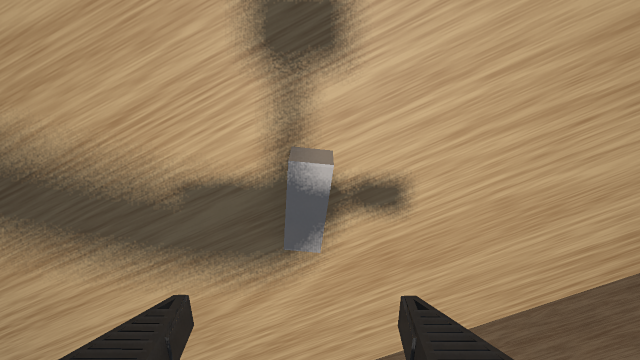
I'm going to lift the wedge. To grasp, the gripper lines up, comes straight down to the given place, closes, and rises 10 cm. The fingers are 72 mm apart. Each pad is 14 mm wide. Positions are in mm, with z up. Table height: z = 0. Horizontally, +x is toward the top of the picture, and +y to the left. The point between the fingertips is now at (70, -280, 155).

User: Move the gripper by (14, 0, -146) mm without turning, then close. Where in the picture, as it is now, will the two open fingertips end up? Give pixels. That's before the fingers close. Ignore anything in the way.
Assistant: (257, 142) and (361, 142)

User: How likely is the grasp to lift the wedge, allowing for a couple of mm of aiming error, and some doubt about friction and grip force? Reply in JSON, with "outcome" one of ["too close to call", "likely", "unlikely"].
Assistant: {"outcome": "too close to call"}
